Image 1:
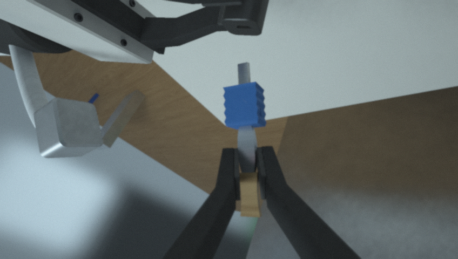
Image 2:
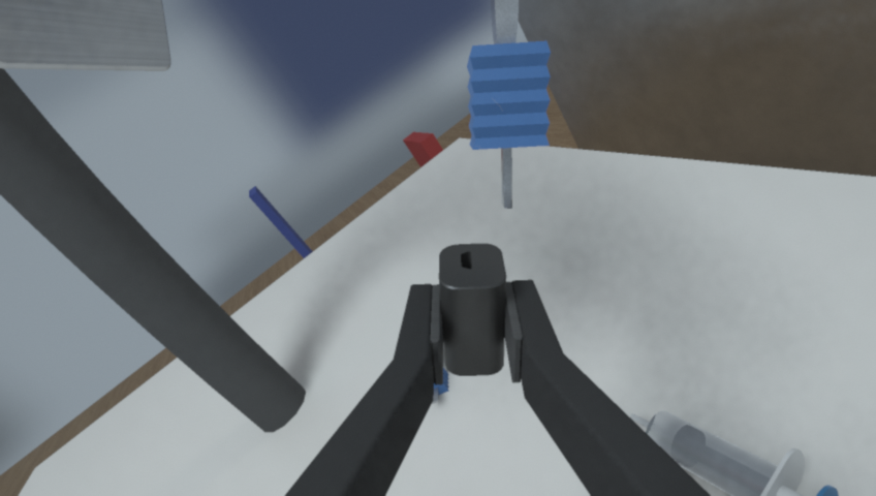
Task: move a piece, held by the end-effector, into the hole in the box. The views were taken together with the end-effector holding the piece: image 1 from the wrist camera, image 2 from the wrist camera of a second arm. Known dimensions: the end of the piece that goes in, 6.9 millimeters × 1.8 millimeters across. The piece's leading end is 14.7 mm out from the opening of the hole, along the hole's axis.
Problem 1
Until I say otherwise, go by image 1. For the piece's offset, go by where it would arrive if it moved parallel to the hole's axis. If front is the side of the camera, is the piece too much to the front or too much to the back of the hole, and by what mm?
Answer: Too much to the back, 9 mm.
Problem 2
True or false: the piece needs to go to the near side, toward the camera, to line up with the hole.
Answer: True
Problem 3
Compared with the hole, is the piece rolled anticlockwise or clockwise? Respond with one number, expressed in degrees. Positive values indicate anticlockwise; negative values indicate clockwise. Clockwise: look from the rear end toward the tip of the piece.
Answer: 0
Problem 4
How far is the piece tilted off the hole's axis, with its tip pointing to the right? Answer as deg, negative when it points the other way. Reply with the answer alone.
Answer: -15
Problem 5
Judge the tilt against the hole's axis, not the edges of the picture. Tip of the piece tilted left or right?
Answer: Left
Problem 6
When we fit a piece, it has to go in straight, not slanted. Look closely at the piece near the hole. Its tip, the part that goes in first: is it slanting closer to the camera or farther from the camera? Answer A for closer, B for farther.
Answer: B
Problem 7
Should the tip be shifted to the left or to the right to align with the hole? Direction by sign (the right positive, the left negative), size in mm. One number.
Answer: -4
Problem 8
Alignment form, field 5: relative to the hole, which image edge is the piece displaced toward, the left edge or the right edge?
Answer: Right edge
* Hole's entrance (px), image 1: [243, 27]
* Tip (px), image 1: [242, 63]
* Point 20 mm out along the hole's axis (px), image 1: [234, 66]
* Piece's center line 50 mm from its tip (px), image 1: [248, 159]
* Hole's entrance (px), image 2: [466, 260]
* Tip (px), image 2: [506, 206]
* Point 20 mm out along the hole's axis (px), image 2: [463, 186]
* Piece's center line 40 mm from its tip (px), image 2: [504, 13]
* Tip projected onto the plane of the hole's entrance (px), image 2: [505, 259]
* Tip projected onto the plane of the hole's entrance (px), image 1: [249, 36]
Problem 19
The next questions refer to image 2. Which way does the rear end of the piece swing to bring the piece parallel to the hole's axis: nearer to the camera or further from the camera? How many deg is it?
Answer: Nearer, 17 degrees
